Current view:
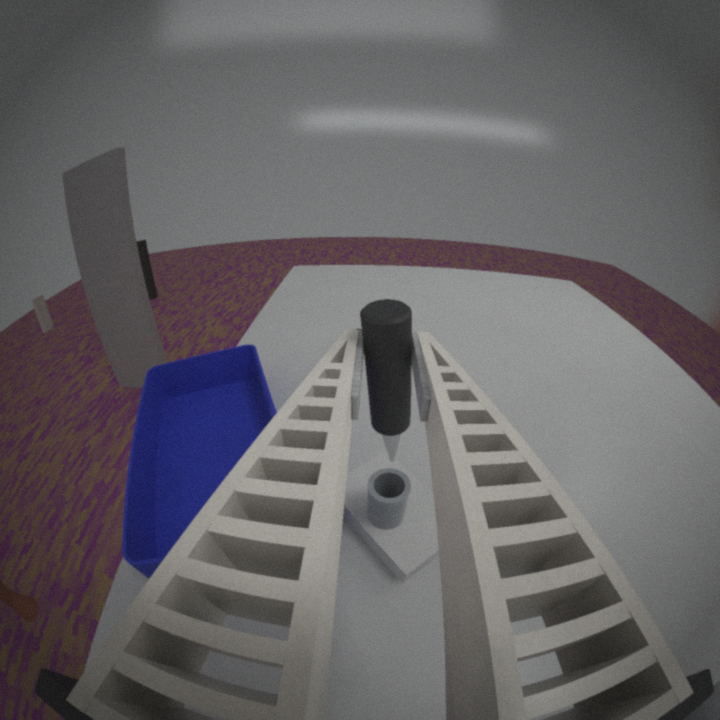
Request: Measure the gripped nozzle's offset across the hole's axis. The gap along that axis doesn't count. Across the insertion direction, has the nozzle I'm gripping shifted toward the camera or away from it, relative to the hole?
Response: It has shifted away from the camera.

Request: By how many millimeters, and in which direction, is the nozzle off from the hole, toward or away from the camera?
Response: 2.4 mm away from the camera

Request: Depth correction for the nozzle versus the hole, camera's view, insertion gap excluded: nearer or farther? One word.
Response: nearer

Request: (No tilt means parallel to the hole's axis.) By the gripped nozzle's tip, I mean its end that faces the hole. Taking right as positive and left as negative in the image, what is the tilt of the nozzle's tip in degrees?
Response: 4.7°

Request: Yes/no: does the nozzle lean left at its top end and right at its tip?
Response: yes

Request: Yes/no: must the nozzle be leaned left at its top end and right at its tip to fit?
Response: no

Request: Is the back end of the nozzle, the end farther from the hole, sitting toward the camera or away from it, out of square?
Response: Toward the camera
